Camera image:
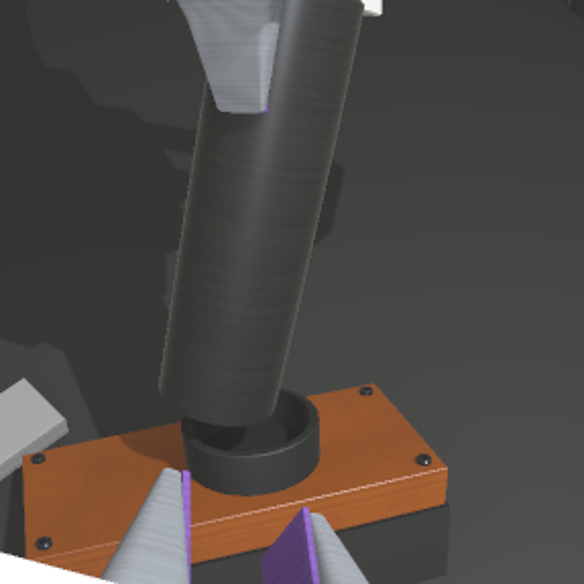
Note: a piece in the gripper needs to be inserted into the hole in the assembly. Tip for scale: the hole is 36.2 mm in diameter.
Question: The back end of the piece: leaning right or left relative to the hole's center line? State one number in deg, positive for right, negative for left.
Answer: 15
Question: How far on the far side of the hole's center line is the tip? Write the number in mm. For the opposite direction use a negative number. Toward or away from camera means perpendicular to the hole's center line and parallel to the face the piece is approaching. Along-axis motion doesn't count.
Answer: 2
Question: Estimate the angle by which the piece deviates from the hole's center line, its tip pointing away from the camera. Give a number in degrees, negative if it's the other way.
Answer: 1
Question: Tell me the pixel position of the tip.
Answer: [217, 394]
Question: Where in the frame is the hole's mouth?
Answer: [249, 417]
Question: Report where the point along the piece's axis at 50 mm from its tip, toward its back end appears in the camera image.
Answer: [248, 232]
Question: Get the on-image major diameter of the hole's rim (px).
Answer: 122 px
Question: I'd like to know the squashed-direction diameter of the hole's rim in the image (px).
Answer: 62 px
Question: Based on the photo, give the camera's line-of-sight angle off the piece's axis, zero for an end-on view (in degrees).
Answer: 61°
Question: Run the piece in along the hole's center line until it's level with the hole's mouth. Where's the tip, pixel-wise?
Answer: [220, 418]
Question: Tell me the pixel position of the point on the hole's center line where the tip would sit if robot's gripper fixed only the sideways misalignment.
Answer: [247, 393]
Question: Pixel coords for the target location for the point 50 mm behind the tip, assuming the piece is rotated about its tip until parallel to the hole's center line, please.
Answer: [198, 230]
